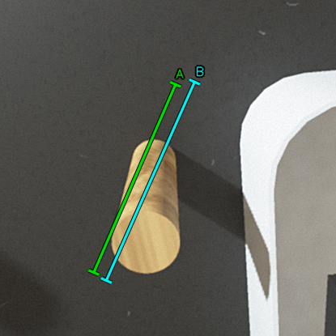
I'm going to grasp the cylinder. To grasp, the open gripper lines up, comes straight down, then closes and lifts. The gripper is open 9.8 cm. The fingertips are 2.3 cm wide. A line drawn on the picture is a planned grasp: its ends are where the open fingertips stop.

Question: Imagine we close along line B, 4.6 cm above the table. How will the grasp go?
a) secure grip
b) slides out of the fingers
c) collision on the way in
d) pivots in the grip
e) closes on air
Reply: a
